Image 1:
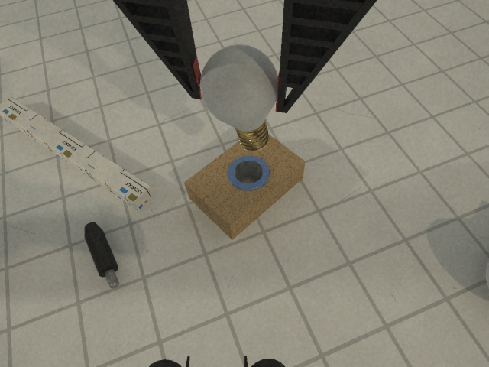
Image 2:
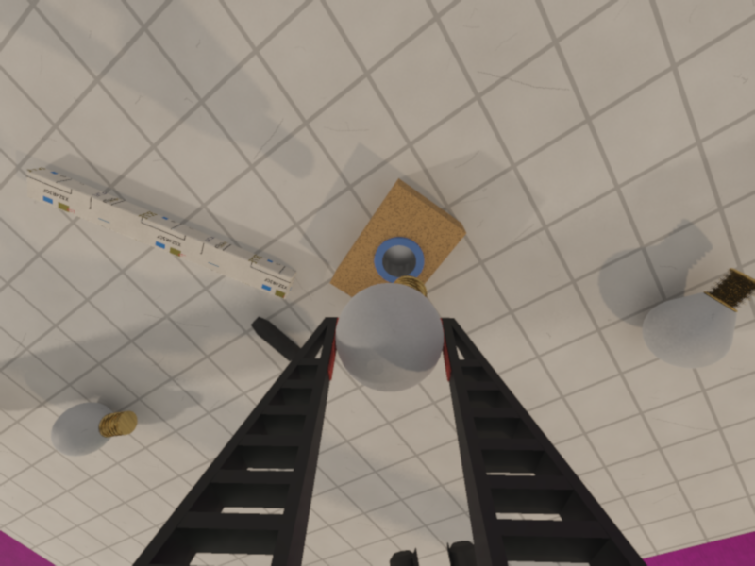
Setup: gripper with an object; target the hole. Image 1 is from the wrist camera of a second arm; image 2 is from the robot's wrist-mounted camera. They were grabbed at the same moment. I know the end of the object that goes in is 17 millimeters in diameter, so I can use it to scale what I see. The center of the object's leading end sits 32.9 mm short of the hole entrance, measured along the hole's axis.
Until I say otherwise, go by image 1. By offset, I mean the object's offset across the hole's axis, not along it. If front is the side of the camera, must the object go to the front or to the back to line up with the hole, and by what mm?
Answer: To the back, 3.1 mm.

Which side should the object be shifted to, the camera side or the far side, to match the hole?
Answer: The far side, 3.1 mm.

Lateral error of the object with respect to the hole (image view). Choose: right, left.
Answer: Right

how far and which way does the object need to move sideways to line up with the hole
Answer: 4.8 mm left

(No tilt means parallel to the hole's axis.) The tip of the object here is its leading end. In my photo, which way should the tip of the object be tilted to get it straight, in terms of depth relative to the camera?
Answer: Away from the camera

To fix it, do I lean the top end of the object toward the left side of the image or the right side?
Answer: Right side

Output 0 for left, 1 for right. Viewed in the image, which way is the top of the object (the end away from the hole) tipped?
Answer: 0
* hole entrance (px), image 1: (248, 171)
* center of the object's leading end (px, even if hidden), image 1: (255, 141)
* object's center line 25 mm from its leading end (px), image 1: (245, 107)
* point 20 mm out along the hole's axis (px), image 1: (247, 152)
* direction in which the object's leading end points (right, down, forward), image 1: [0.21, 0.61, 0.77]
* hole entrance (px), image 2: (399, 261)
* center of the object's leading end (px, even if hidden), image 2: (409, 292)
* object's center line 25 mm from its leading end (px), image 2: (397, 318)
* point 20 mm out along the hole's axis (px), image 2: (397, 276)
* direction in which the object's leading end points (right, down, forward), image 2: [0.26, -0.38, 0.89]
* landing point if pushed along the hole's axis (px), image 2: (409, 265)
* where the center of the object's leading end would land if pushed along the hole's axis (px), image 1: (256, 175)

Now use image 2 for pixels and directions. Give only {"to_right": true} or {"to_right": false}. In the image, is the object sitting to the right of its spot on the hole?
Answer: {"to_right": true}

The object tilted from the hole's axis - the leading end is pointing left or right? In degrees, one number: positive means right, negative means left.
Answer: 10

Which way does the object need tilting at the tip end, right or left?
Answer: Left
